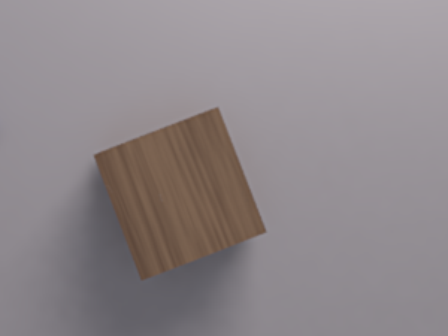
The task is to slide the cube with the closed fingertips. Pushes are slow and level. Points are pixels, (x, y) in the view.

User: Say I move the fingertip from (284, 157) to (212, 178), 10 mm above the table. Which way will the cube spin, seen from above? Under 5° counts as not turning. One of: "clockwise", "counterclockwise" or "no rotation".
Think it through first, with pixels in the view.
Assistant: In the view, it goes mostly left.
The center of mass is at (178, 190).
The push's line passes through the center of mass.
Pushing left, through the center of mass, slides it with almost no turn.
Answer: no rotation
